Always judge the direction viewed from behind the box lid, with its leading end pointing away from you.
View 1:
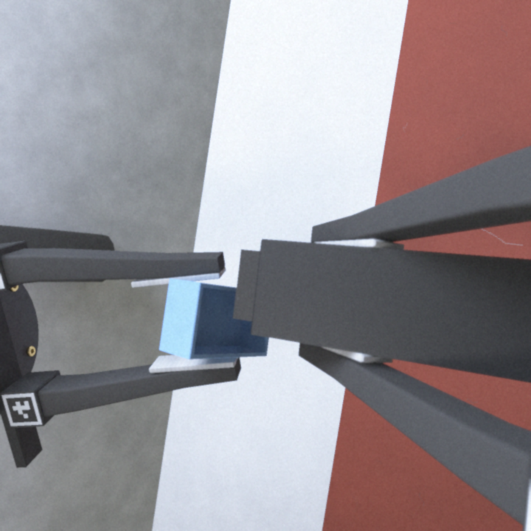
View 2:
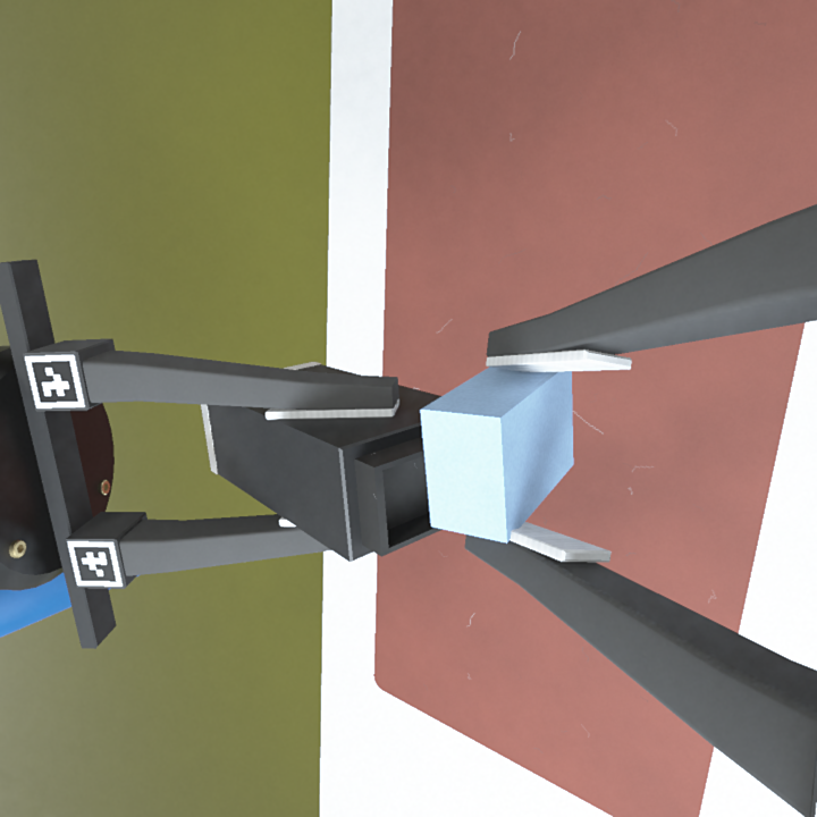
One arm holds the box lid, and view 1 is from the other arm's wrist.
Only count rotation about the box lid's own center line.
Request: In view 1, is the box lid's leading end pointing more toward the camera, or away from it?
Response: Toward
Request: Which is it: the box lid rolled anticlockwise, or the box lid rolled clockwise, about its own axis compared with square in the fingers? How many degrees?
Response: 22° anticlockwise
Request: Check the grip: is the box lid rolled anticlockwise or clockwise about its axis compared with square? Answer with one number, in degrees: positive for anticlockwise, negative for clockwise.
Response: +22
